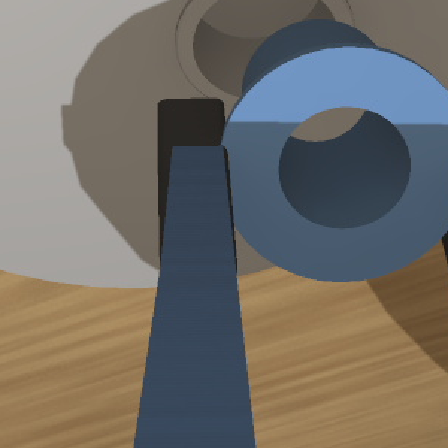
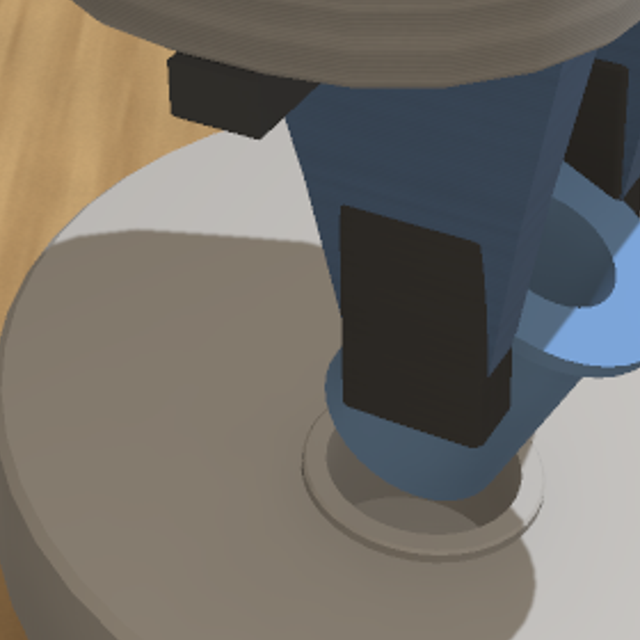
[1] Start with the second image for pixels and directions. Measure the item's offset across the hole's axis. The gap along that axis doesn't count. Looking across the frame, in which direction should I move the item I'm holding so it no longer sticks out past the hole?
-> To the right.
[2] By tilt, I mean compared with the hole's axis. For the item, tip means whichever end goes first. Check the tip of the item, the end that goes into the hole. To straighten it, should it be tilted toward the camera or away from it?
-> Toward the camera
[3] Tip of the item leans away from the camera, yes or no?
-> Yes
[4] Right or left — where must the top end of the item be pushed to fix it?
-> It must be pushed to the left.
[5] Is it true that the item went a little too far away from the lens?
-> No
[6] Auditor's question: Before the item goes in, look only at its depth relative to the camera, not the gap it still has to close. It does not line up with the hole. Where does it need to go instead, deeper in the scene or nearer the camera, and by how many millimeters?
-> Deeper in the scene, 6 mm
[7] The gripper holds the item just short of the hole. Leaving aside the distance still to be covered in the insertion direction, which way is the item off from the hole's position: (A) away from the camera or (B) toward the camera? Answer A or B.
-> B
